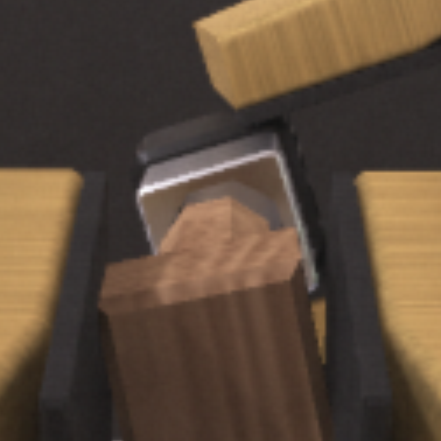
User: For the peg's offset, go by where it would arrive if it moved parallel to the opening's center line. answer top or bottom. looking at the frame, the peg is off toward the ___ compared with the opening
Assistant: top
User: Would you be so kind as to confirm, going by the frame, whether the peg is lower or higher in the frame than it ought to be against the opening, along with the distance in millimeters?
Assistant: Higher, 1.8 mm
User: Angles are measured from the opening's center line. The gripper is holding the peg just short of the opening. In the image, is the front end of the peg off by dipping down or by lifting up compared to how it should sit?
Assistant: up
